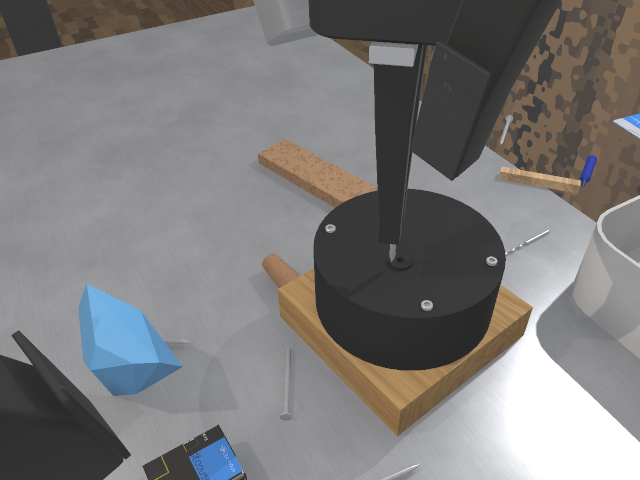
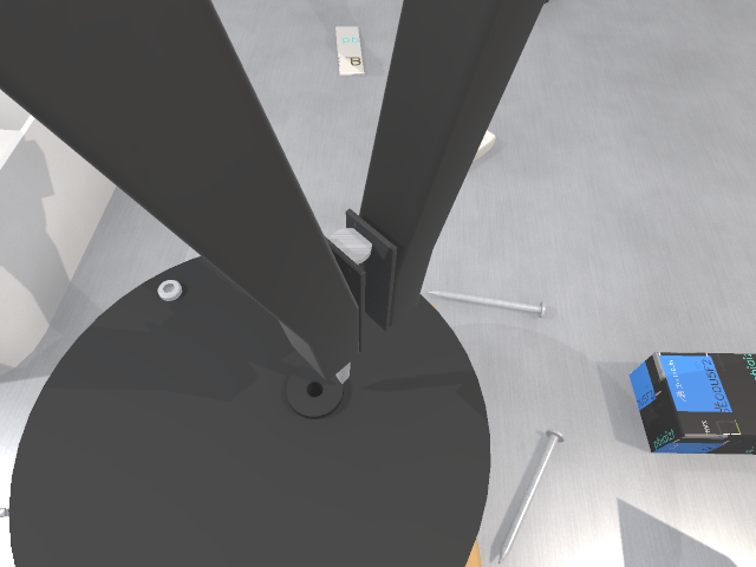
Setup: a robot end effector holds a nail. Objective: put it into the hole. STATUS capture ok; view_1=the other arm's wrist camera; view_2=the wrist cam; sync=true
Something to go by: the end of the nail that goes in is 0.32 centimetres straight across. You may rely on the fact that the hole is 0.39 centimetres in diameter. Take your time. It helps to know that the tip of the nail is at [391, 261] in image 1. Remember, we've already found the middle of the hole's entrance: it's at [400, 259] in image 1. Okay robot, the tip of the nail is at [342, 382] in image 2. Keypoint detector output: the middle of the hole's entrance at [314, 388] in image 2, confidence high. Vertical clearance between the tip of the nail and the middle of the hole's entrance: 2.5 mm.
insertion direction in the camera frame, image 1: [0.02, 0.74, 0.67]
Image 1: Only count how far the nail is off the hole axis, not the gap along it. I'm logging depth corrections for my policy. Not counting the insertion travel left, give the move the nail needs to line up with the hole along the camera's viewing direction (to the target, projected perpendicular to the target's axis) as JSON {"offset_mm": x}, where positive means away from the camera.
{"offset_mm": 5.0}
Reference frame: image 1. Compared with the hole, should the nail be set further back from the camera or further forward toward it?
Further back
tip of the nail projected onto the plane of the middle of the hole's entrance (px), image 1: [391, 264]
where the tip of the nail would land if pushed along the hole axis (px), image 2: [342, 386]
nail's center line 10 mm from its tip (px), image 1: [392, 249]
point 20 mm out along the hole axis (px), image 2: [307, 353]
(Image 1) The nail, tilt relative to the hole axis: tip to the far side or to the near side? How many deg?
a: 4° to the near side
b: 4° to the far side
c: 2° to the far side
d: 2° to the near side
b
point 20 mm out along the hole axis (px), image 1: [402, 232]
